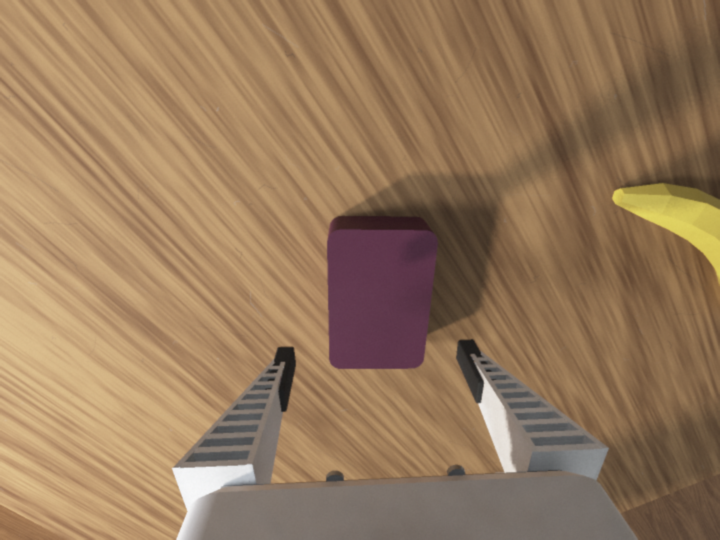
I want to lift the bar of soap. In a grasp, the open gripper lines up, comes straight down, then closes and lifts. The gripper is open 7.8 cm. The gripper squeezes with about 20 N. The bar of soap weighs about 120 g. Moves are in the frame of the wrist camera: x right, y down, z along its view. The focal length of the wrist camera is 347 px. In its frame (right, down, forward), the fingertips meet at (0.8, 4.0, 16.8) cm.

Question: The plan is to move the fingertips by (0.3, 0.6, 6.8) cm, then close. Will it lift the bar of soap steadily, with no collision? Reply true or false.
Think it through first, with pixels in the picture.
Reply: Open fingertips: (318, 340) and (433, 336)
Their height above the table: 0.9 cm
Way in: clear.
The fingers overlap it by 1.8 cm from their tips.
Width at the pads: 6.0 cm
Once gripped, the pads press on it head-on.
Weight: about 120 g
Center of mass: (377, 294), 3.6 cm horizontally from the middle of where it's gripped
The pads can hold that.
Answer: true
